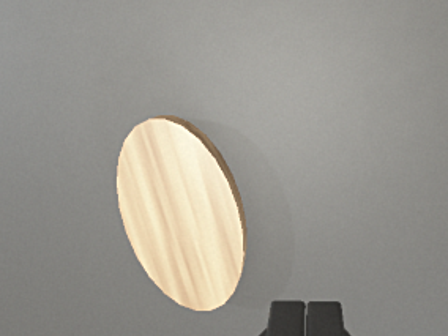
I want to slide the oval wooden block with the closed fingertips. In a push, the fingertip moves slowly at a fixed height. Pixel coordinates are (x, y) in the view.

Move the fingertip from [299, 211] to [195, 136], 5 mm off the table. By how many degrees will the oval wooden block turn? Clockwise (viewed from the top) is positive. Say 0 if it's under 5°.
-21
